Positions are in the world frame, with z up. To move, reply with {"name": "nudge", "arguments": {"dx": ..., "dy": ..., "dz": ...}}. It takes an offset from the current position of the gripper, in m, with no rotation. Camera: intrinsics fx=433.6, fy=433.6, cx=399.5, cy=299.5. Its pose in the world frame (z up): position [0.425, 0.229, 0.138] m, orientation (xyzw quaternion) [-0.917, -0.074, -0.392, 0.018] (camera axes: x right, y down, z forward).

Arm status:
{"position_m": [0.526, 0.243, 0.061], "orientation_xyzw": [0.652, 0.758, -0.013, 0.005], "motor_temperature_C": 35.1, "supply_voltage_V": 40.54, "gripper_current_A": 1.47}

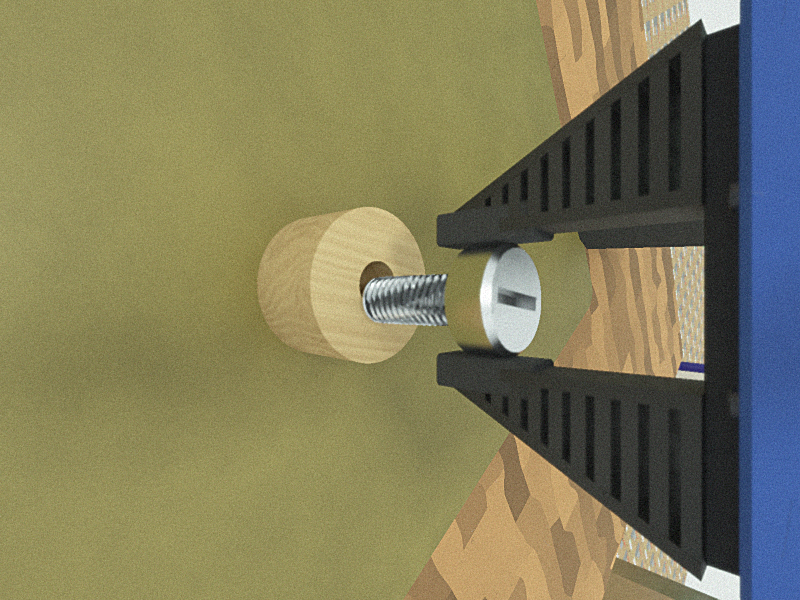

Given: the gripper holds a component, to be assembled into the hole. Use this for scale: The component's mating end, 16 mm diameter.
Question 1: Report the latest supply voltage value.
40.54 V
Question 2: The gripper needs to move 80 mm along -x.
{"name": "nudge", "arguments": {"dx": -0.080, "dy": 0.000, "dz": 0.000}}
